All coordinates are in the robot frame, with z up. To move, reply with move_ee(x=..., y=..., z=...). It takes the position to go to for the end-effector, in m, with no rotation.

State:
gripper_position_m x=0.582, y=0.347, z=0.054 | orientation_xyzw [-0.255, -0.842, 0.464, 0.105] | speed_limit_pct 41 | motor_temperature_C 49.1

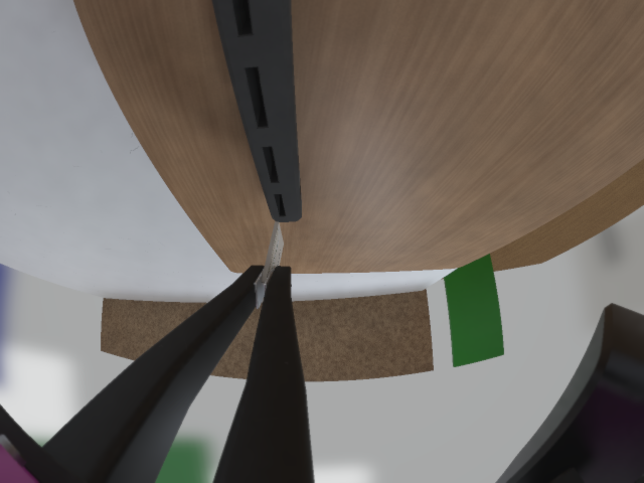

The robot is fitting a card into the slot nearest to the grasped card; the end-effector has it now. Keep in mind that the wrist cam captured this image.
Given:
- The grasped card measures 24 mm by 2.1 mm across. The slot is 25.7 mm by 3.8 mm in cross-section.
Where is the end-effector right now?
x=0.582, y=0.347, z=0.054

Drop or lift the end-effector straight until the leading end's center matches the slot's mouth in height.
move_ee(x=0.582, y=0.347, z=0.038)
